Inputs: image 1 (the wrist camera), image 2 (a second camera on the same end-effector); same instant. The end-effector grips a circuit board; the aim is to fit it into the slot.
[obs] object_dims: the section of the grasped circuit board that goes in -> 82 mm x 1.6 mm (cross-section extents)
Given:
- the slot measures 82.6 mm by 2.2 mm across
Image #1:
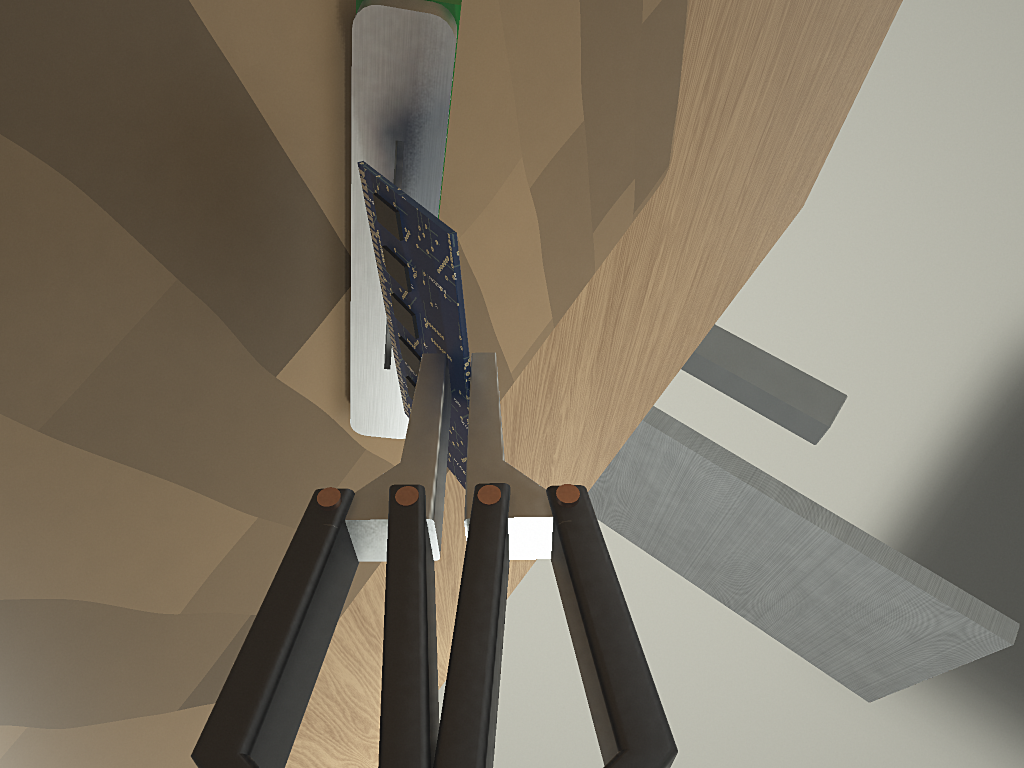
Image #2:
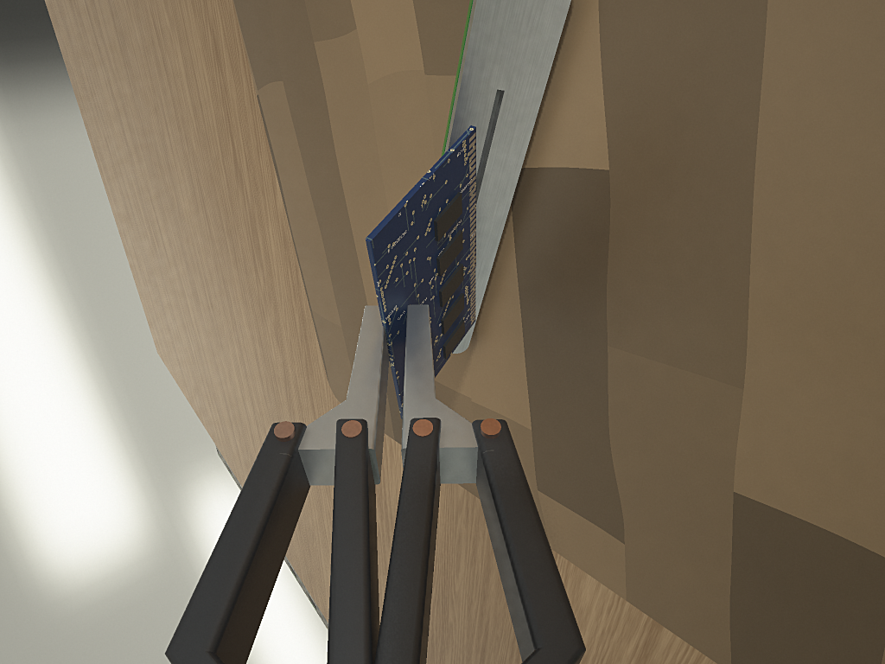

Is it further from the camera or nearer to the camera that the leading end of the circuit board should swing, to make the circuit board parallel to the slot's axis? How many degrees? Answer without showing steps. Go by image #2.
further, 4 degrees
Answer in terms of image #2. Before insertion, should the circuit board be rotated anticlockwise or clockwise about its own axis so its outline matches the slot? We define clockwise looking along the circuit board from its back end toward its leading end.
clockwise
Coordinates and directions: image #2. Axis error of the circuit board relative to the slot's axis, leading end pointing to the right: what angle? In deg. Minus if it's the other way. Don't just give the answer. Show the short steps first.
Leading end at (474, 239)
30 mm back along its center line: (423, 302)
If it were straight, that would be at (478, 304)
The difference has a component of 55.2 px to the left
At about 3.47 px/mm, that's 55.2 / 3.47 = 15.9 mm
Its back end leans asin(15.9 / 30) = 32° that way, so its leading end points to the right
Final answer: 32
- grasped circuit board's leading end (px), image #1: (386, 302)
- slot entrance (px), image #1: (392, 270)
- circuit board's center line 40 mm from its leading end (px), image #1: (453, 374)
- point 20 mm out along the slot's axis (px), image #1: (385, 313)
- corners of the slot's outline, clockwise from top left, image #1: (395, 145), (403, 146), (390, 366), (384, 366)
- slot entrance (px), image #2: (471, 209)
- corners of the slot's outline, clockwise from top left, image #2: (496, 93), (503, 95), (453, 296), (448, 295)
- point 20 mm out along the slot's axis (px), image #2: (474, 247)
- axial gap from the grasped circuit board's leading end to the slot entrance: 15.5 mm
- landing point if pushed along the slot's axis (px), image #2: (472, 210)
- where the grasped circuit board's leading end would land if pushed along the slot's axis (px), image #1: (392, 270)
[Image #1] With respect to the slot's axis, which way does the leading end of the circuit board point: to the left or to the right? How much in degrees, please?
left, 28 degrees
